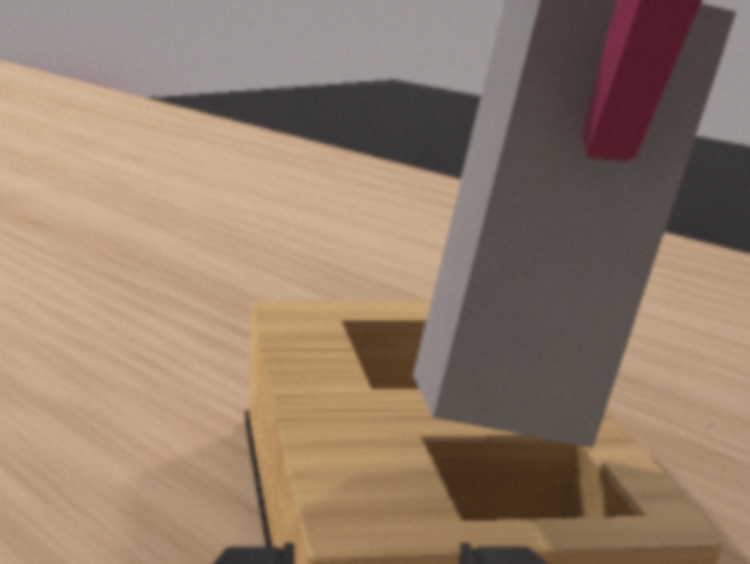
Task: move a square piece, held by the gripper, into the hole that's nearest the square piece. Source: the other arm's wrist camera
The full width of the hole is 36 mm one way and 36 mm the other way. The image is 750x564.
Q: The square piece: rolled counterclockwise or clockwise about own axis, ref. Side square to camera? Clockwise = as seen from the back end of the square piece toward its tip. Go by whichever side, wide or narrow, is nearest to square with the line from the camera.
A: Counterclockwise
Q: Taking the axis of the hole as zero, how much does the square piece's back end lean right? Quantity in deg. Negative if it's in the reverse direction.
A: 7
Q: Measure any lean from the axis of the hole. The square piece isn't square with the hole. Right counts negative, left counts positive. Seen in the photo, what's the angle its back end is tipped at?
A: -7°
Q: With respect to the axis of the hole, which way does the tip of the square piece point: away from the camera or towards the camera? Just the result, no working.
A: Towards
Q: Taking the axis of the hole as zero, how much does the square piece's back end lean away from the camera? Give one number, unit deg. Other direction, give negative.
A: 10
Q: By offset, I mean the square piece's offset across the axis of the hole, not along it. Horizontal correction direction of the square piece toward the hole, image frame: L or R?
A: R
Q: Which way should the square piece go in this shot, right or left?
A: It should go right.
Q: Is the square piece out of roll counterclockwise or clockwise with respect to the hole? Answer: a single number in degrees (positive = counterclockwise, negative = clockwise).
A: -7
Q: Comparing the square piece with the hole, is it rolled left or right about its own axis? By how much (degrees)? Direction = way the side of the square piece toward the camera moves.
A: Left, 7°
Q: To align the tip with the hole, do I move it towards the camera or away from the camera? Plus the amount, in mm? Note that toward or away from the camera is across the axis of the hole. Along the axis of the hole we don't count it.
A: Away, 3.1 mm
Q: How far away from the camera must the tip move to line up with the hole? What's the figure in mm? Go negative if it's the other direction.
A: 3.1
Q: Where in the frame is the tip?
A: (497, 409)
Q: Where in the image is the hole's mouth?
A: (526, 473)
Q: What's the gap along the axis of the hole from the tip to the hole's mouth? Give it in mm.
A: 15.0 mm
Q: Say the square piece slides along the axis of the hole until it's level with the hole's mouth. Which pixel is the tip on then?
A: (488, 475)
